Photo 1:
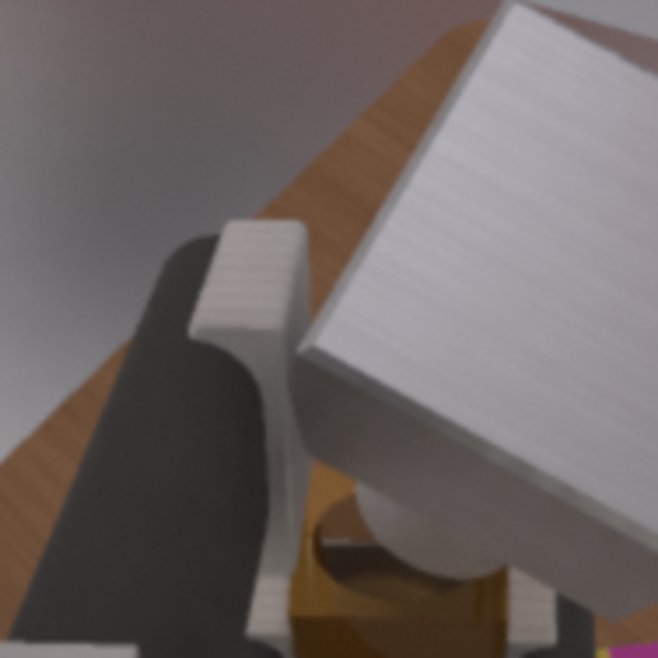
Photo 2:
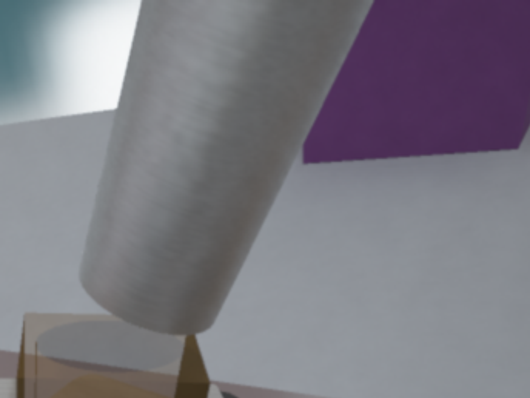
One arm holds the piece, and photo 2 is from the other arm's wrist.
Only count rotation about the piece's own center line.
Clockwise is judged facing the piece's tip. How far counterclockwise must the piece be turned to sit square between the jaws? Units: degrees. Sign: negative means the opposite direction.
-27
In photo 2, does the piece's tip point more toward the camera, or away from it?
Away
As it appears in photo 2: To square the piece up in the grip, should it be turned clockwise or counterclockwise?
Counterclockwise
